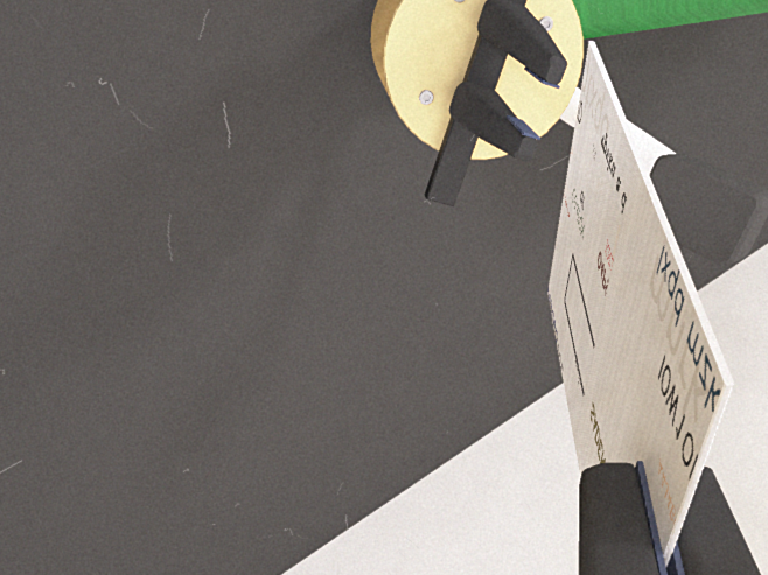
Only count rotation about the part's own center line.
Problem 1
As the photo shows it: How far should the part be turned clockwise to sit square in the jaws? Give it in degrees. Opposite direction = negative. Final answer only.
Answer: -3

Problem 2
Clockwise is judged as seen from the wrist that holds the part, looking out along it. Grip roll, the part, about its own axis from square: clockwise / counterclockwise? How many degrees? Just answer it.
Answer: clockwise, 3 degrees

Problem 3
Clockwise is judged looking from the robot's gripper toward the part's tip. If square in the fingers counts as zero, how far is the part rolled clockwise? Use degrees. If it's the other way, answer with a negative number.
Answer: +3

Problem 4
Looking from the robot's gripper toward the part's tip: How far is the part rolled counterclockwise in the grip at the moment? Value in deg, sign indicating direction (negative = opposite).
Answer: -3
